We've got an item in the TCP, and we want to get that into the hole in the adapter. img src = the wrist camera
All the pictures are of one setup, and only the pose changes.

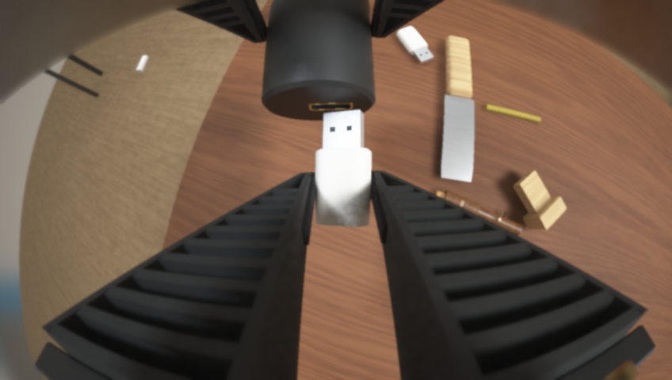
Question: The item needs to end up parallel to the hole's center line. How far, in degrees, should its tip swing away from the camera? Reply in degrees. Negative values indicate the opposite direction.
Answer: 0
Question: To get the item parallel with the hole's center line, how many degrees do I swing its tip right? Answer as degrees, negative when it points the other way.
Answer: -2
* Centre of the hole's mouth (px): (330, 106)
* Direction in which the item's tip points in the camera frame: [0.02, -1.00, 0.01]

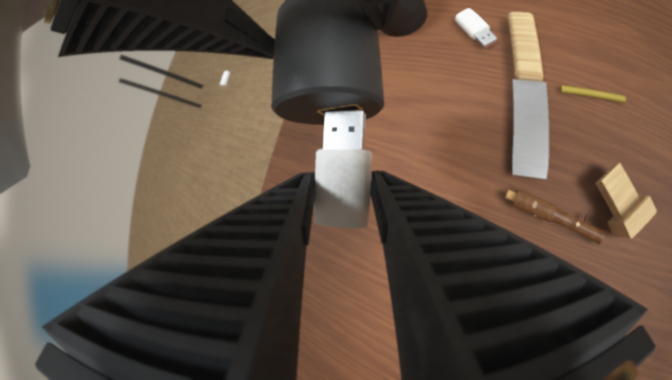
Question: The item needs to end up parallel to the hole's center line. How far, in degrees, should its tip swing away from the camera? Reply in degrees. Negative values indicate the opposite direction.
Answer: +3
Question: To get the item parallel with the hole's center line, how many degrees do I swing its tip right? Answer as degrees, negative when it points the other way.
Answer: -4
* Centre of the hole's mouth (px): (339, 110)
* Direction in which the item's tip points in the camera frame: [0.04, -1.00, -0.03]

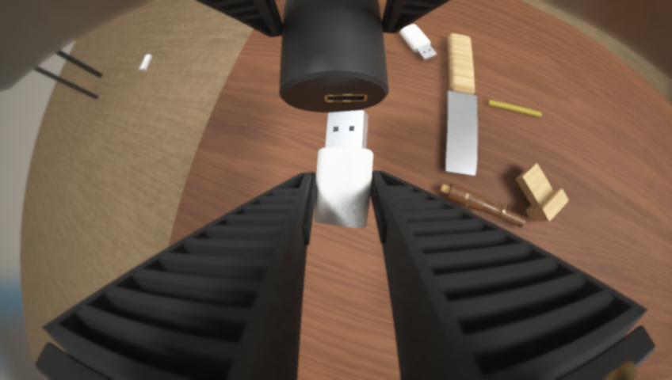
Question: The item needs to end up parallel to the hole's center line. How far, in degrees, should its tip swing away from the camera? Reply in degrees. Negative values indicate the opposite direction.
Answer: 0
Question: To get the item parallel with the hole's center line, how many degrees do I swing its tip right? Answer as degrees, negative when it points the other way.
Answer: -6
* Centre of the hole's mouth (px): (345, 98)
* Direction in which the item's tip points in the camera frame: [0.07, -1.00, 0.01]

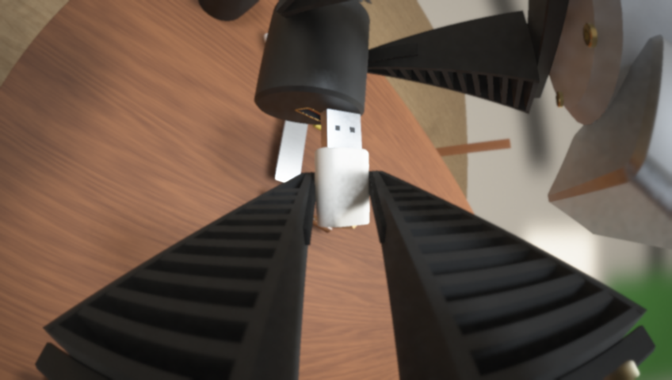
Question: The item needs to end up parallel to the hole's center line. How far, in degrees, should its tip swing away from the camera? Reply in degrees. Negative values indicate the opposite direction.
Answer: 0
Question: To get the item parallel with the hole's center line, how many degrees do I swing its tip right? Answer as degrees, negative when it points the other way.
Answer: +7
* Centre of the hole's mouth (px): (314, 114)
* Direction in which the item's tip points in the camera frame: [-0.02, -1.00, 0.01]

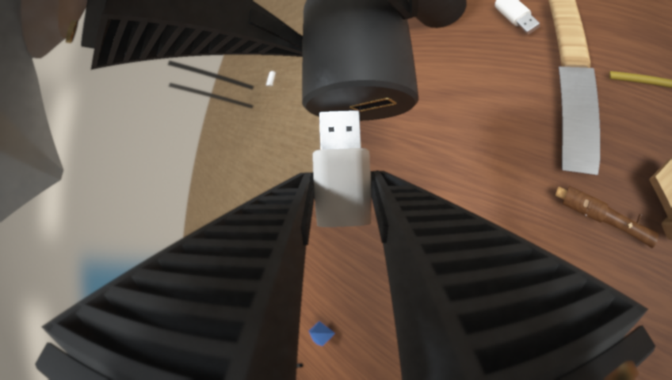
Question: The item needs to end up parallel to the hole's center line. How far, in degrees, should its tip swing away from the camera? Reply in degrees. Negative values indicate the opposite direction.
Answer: +1
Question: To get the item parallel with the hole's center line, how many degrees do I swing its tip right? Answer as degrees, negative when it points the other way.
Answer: +1
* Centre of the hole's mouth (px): (372, 105)
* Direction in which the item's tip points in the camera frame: [-0.04, -1.00, -0.01]

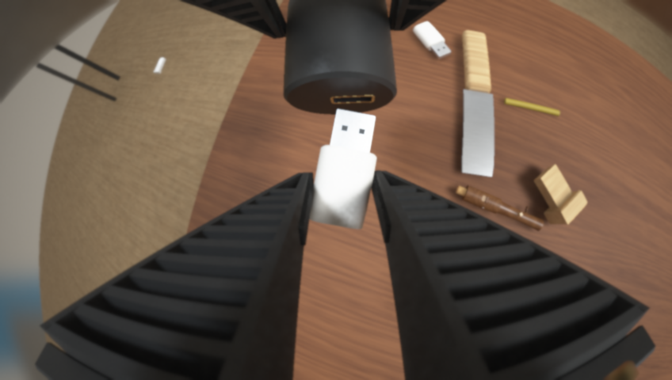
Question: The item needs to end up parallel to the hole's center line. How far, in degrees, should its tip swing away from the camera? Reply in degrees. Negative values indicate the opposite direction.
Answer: 0
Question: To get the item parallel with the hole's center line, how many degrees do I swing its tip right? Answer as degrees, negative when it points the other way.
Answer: -12
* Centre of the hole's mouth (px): (352, 99)
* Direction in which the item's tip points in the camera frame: [0.18, -0.98, -0.01]

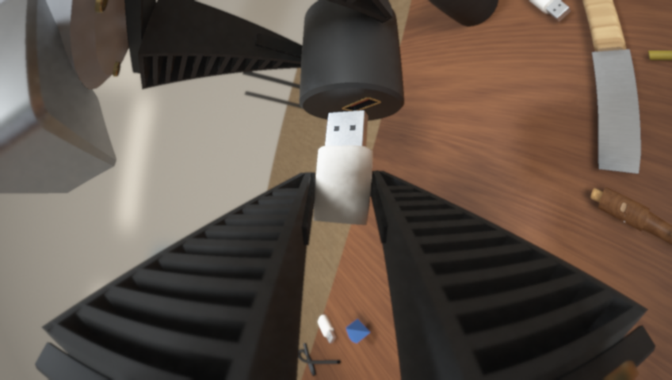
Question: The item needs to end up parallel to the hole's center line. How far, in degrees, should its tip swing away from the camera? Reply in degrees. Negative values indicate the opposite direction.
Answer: -4
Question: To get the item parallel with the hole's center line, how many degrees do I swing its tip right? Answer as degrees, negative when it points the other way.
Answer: -4
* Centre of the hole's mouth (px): (360, 105)
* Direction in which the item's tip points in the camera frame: [0.08, -0.99, 0.10]

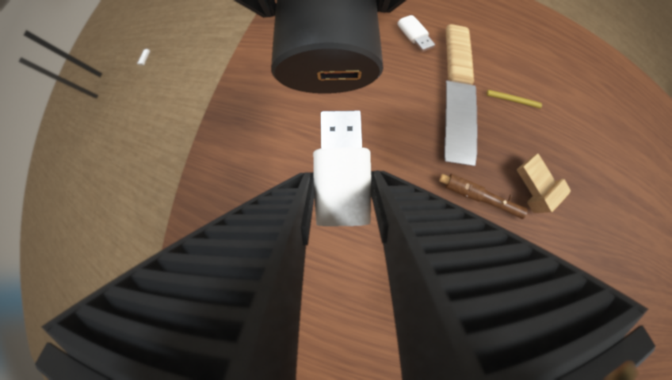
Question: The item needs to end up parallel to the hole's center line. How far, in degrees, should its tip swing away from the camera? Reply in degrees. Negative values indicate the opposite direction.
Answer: 0
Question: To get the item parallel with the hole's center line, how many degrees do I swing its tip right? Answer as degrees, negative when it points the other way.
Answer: 0
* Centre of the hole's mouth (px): (339, 75)
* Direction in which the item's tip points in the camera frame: [-0.02, -1.00, 0.01]
